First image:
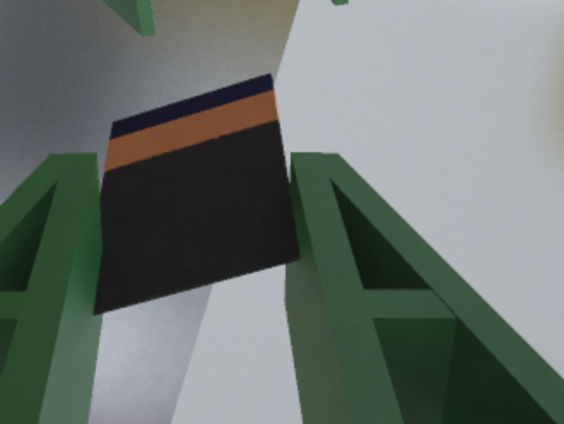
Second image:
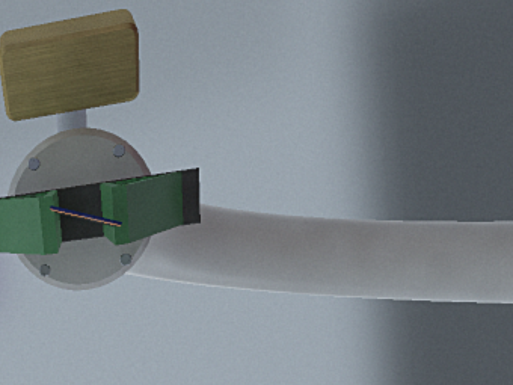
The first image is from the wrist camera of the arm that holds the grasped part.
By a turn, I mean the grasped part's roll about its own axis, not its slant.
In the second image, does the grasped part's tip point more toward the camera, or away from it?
toward

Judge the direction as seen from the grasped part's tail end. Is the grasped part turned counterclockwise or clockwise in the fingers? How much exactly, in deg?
19.8 degrees counterclockwise
